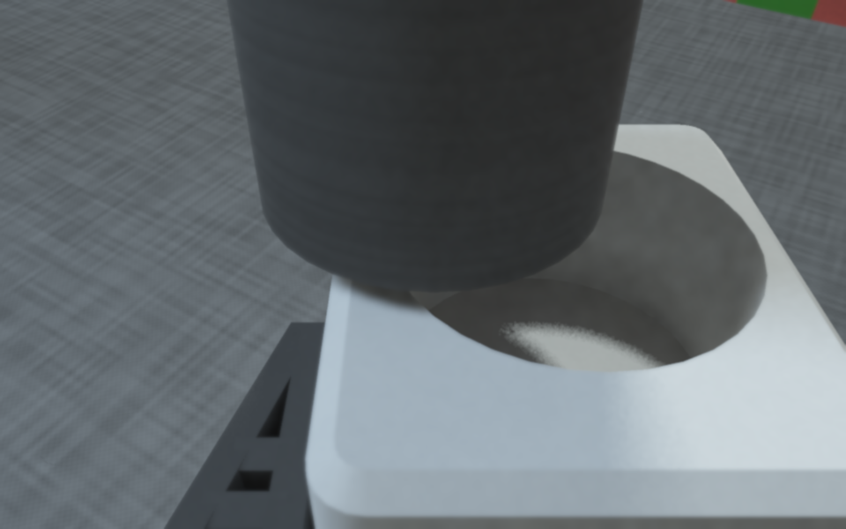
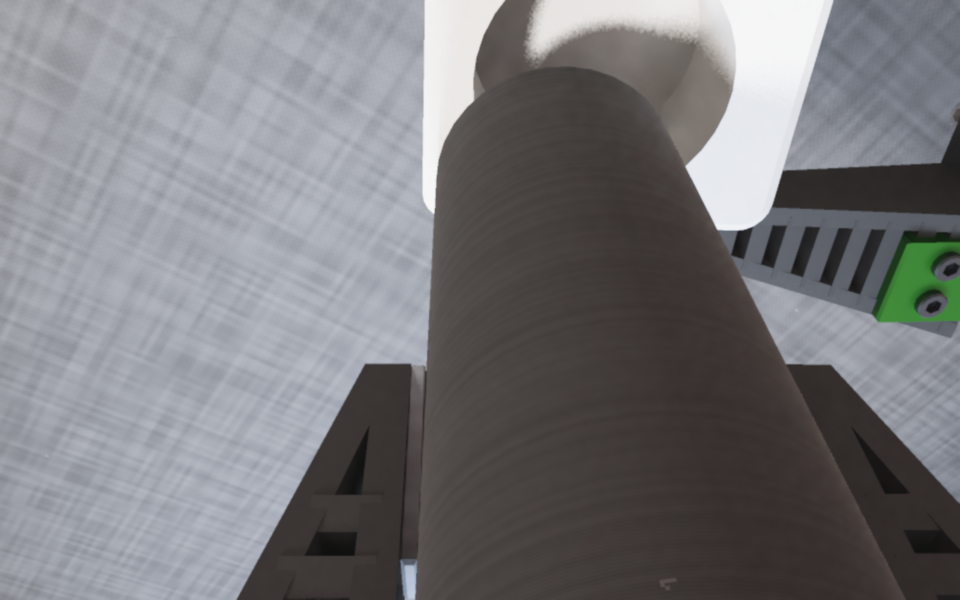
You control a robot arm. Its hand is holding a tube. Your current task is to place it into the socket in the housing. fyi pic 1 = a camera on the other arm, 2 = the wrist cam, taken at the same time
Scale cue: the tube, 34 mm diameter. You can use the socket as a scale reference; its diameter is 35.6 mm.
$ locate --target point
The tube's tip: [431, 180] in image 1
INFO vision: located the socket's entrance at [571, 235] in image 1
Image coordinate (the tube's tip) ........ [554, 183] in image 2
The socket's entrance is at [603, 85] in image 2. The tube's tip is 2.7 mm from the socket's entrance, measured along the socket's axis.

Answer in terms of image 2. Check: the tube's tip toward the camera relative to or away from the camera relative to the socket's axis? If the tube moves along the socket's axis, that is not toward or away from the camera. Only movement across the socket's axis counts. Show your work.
Image 2: tip at [554, 183], socket at [603, 85]
Image 1: tip at [431, 180], socket at [571, 235]
Let g be the gap along the axis, d the offset away from image 2's camera, and s the offset to the right in image 2
s ≈ -10.1 mm
In image 2 it looks 9.7 mm out along the axis: 0.39 g + 0.92 d + 0.1 s = 9.7
In image 1 it looks 3.3 mm out along the axis: 0.81 g - 0.35 d - 0.47 s = 3.3
Solving: g = 2.7 mm, d = 10.5 mm
Answer: away

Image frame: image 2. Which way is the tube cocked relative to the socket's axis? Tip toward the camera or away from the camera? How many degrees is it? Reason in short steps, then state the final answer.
If it were straight, the tube would be seen about 28° from end-on
It's seen about 28° from end-on
Its rear end leans 28 - 28 = 0°
Answer: 0°
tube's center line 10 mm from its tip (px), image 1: [432, 87]
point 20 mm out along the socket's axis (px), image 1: [605, 33]
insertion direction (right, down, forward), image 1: [0.00, 0.77, 0.64]
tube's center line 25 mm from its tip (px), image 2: [575, 282]
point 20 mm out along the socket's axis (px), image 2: [629, 148]
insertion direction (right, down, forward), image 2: [-0.02, -0.59, 0.81]
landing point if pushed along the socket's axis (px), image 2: [553, 174]
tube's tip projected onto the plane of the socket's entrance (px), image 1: [431, 203]

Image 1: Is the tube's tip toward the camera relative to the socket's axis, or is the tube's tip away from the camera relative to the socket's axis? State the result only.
away

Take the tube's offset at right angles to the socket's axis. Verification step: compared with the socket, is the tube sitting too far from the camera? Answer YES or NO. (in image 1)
YES
